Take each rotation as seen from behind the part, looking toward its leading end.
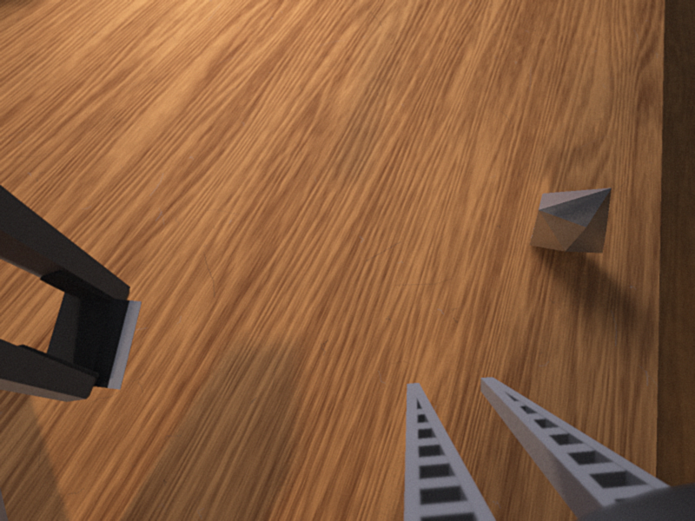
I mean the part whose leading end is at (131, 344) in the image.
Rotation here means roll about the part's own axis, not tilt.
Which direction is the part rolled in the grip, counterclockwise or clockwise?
clockwise

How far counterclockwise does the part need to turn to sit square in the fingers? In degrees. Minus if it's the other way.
17
